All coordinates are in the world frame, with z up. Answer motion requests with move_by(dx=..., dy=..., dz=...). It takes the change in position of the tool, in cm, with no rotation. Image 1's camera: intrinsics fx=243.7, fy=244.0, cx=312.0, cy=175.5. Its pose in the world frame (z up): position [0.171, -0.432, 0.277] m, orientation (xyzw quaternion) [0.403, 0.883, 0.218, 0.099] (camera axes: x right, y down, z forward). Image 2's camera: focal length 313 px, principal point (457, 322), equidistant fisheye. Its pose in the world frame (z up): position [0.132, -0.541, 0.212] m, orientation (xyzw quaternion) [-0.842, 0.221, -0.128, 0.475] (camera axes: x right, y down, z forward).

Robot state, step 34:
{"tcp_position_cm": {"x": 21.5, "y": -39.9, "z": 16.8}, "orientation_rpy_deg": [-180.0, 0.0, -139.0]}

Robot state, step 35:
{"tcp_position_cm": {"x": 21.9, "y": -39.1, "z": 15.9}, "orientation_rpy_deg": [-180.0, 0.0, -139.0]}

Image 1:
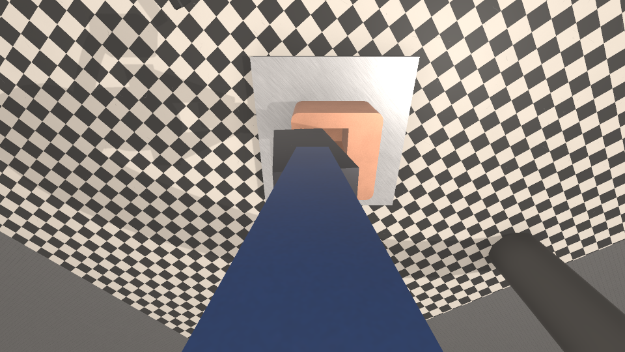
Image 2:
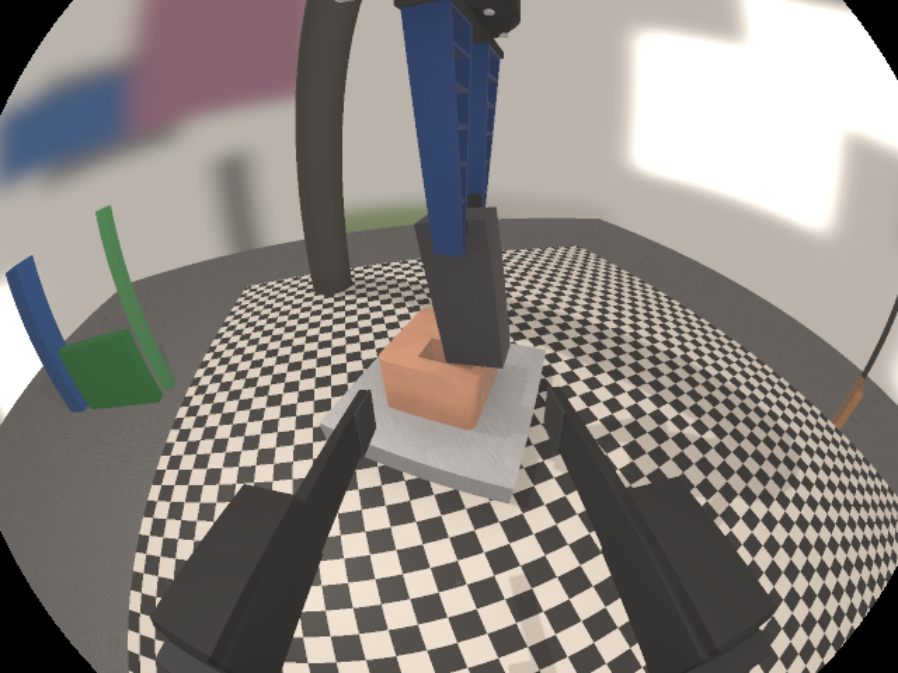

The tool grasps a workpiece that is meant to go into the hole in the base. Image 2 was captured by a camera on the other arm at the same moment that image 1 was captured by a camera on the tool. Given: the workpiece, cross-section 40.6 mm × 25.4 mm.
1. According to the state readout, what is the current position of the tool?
{"x": 21.9, "y": -39.1, "z": 15.9}

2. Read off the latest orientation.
[-180.0, 0.0, -139.0]

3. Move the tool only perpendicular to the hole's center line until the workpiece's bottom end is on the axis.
move_by(dx=-1.3, dy=1.8, dz=0.0)
